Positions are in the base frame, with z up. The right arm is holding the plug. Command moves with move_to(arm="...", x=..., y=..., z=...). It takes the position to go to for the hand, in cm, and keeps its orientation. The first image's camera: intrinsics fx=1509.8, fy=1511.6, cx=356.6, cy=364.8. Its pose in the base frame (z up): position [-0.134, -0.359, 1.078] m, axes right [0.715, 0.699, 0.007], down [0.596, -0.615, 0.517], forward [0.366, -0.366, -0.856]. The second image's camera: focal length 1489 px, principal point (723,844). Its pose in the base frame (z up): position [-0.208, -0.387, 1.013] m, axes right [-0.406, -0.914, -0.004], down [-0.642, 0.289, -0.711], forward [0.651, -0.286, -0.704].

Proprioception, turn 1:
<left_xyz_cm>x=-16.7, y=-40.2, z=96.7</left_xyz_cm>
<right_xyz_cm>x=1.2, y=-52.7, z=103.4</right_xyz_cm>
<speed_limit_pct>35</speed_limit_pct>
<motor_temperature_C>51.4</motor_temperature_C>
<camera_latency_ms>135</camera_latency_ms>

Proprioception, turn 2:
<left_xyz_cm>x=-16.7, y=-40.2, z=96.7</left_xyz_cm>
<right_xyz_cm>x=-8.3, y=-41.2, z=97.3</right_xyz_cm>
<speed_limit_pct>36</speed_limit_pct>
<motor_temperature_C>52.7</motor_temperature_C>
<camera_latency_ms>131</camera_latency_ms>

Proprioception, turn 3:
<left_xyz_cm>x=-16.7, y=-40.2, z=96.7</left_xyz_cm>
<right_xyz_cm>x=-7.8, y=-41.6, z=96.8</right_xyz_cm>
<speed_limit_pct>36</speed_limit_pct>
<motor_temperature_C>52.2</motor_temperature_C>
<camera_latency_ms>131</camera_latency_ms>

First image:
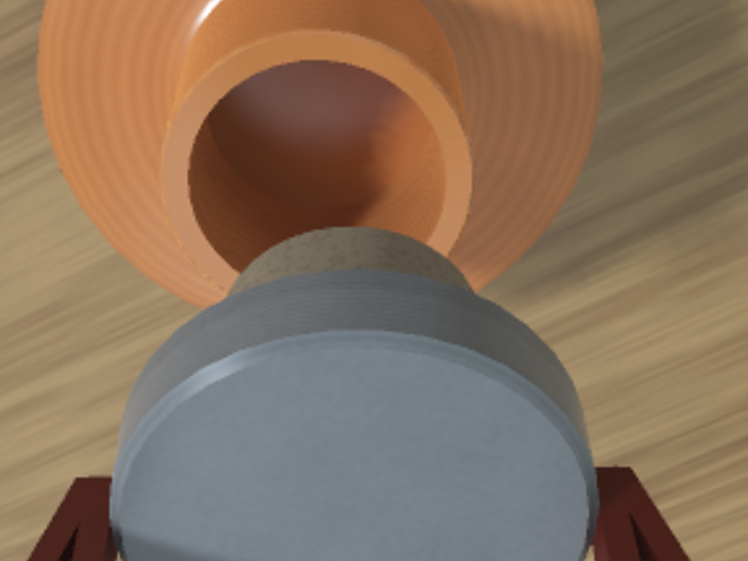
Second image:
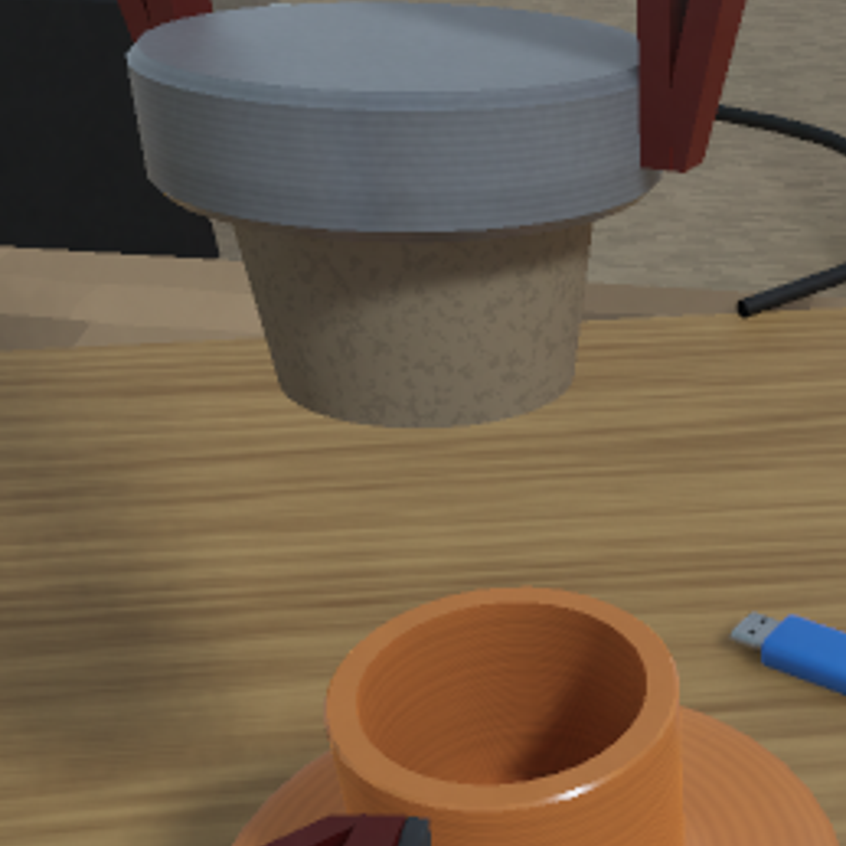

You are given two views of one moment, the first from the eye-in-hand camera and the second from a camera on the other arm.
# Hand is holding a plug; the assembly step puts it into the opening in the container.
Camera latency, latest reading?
131 ms

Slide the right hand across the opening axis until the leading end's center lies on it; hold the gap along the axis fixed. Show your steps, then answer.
Now at x=-7.8, y=-41.6, z=96.8
Move by x=-0.3, y=-0.2, z=0.0
x: -7.8 - 0.3 = -8.1
y: -41.6 - 0.2 = -41.8
z: 96.8 + 0.0 = 96.8
=> move_to(arm="right", x=-8.1, y=-41.8, z=96.8)
